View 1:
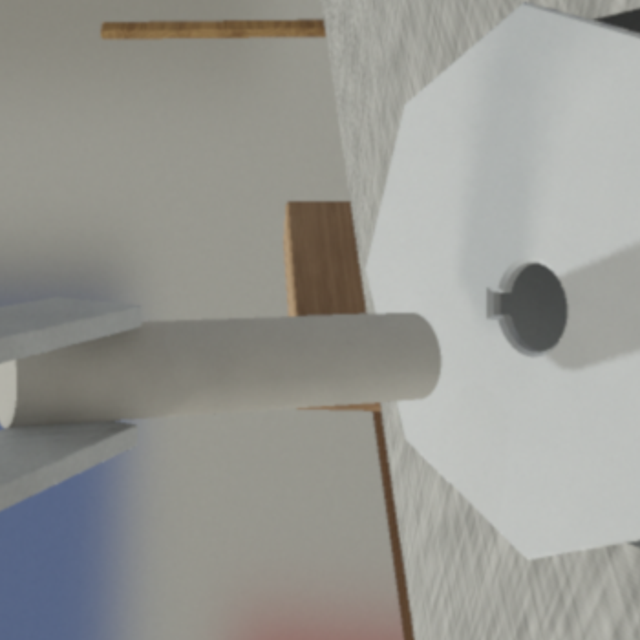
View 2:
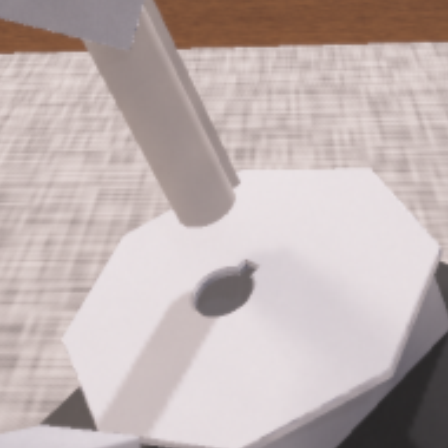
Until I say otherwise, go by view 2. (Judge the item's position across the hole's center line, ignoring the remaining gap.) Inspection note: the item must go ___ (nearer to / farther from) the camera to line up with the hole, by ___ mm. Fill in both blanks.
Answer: Nearer to, 13 mm

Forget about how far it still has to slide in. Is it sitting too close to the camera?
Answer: No

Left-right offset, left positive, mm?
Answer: -6 mm

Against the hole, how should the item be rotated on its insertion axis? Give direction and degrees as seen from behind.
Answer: Anticlockwise 4°

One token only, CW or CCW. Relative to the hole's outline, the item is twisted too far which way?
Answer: CW

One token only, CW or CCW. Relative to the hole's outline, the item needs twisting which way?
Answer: CCW
